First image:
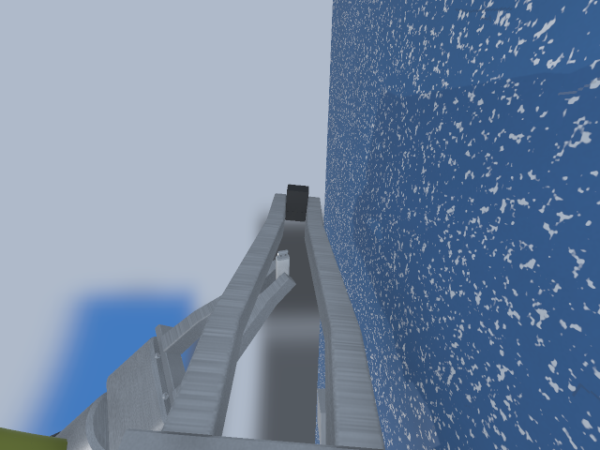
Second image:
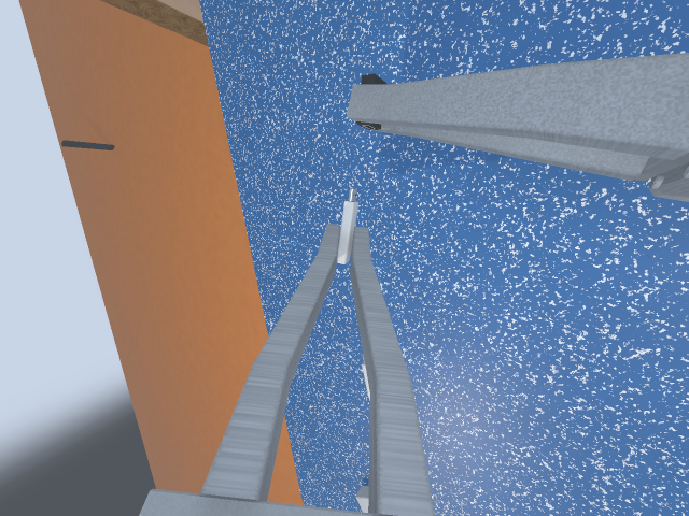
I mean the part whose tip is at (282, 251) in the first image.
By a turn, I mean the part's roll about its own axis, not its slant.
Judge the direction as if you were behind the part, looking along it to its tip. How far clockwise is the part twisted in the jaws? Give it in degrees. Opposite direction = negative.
-17
